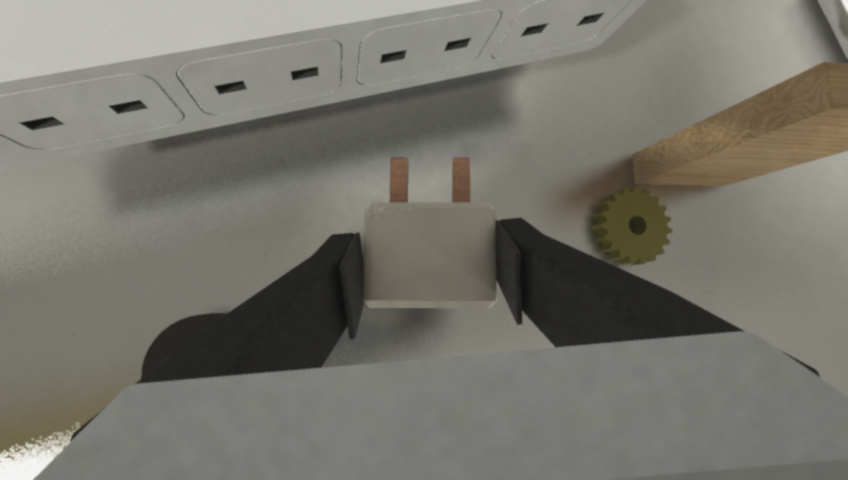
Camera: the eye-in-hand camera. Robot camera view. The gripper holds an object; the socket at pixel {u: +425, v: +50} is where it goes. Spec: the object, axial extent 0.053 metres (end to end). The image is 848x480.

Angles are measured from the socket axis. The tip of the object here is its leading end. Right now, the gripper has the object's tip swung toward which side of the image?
Right
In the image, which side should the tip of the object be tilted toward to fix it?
Left
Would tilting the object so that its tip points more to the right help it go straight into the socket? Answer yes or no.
no
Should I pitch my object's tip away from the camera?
No.
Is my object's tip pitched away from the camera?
Yes.
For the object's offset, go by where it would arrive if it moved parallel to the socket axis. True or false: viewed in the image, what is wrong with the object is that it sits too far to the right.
False
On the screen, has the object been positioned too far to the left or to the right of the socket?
It has been positioned too far to the left.
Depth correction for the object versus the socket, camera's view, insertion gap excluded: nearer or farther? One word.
nearer
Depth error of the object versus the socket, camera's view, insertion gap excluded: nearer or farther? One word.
farther
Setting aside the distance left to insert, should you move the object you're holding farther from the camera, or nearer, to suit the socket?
Nearer
